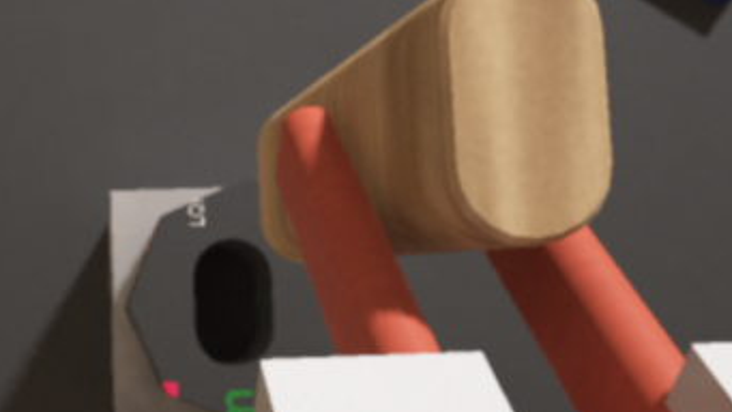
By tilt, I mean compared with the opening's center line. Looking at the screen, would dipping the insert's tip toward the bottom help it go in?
Yes

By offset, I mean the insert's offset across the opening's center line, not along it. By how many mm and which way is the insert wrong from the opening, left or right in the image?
2 mm right

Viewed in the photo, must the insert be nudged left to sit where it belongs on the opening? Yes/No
Yes

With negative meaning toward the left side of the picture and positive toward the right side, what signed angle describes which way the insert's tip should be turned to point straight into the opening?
+3.1°

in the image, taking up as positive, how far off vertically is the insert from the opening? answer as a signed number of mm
+16 mm
